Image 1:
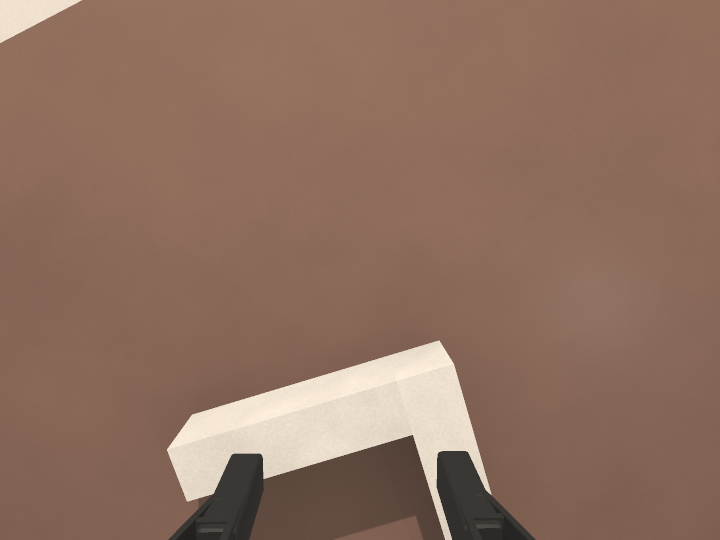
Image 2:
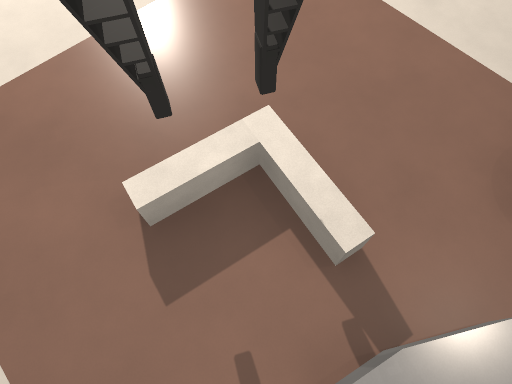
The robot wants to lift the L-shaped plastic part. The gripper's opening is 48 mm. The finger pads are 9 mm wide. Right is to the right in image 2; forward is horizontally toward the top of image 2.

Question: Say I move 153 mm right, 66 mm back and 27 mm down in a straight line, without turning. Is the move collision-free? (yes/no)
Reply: yes
